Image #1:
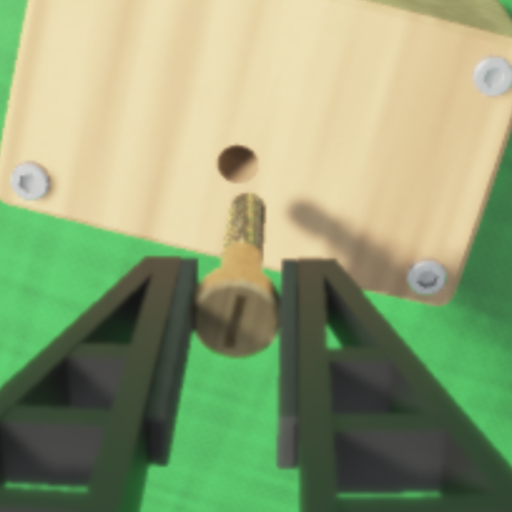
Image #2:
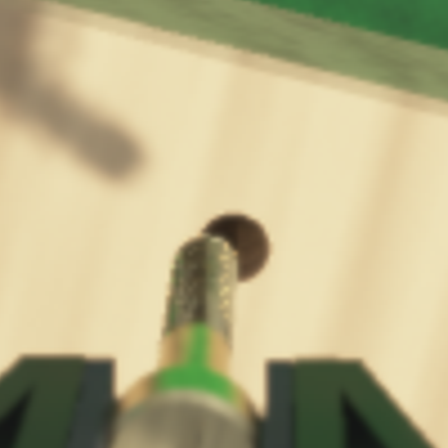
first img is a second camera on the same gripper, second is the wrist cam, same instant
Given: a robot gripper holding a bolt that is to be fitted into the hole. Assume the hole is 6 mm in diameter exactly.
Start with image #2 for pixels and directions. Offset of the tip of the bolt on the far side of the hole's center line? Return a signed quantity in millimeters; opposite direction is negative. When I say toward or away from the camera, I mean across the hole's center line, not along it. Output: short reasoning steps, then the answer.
Image #2: tip at (205, 265), hole at (233, 248)
Image #1: tip at (247, 208), hole at (237, 164)
Let g be the gap along the axis, d the offset away from image #2's camera, and s the offset to the right in image #2
s ≈ -2.1 mm
In image #2 it looks 1.4 mm out along the axis: 0.27 g + 0.96 d + 0.02 s = 1.4
In image #1 it looks 5.8 mm out along the axis: 0.38 g - 0.92 d + 0.03 s = 5.8
Solving: g = 11.3 mm, d = -1.7 mm
=> -1.7
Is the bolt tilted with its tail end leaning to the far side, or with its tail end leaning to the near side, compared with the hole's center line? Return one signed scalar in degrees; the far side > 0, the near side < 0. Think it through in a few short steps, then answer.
If it were straight, the bolt would be seen about 16° from end-on
It's seen about 20° from end-on
Its tail end leans 20 - 16 = 4° to the far side, so its tip points to the near side
=> 4
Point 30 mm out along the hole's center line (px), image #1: (225, 258)
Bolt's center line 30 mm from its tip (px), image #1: (237, 303)
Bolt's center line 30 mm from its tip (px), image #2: (186, 432)
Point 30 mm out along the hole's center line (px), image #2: (223, 369)
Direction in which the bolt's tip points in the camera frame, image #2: [0.01, -0.20, 0.98]
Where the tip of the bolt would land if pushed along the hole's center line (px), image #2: (210, 225)
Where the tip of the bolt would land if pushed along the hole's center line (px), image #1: (251, 176)
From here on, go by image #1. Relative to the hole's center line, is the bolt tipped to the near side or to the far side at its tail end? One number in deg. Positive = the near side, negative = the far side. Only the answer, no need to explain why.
4
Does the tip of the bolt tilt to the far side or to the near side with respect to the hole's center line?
Far side
